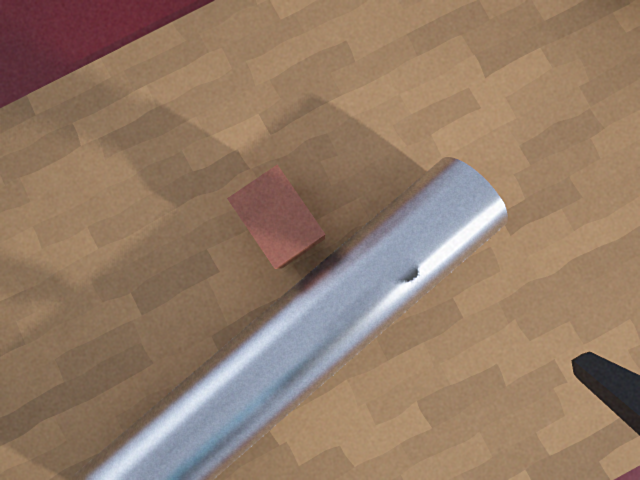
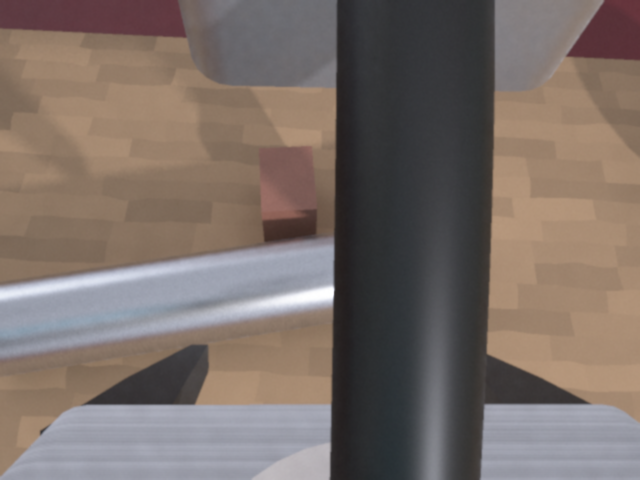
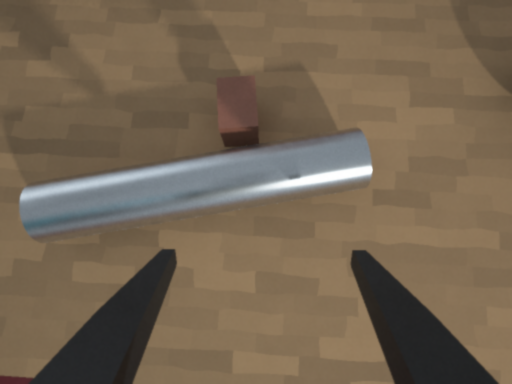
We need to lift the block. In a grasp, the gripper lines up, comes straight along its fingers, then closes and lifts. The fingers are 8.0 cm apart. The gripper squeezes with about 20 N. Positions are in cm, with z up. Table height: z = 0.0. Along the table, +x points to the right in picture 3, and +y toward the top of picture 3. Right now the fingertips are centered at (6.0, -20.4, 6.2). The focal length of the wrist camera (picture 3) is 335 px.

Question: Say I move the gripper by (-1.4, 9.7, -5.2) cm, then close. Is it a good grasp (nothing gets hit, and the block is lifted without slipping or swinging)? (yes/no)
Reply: yes
